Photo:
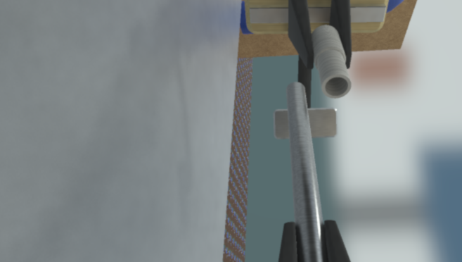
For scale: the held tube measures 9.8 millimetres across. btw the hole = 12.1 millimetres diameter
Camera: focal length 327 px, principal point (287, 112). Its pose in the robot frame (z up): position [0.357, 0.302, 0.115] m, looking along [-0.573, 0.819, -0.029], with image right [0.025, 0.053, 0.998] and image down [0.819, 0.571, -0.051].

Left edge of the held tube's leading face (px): (286, 91)
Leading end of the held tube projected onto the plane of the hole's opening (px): (295, 89)
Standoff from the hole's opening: 0.2 mm
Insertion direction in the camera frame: [-0.03, -0.64, 0.76]
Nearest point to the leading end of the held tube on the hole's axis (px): (336, 86)
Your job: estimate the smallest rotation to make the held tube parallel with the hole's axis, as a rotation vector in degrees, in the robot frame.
[0, 1, 0]
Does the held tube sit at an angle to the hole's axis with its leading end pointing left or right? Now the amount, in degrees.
Left, 1 deg
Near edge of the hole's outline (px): (335, 77)
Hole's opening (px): (336, 86)
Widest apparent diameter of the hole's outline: 23 px
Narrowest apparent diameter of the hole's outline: 18 px
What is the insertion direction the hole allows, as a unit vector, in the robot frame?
[-0.97, 0.26, -0.02]
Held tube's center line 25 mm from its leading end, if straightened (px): (298, 121)
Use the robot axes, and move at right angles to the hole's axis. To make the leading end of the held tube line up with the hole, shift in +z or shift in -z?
+z
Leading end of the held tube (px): (295, 89)
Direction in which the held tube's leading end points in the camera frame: [-0.04, -0.64, 0.76]
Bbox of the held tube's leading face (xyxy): [286, 82, 304, 97]
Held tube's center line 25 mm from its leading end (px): (298, 121)
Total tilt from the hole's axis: 1 deg
